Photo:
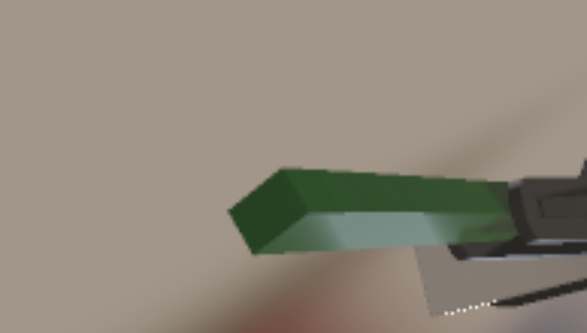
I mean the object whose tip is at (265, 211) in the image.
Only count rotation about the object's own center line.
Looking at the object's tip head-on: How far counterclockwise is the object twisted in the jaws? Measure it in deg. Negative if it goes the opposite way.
19
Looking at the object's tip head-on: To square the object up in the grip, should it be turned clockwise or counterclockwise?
Clockwise
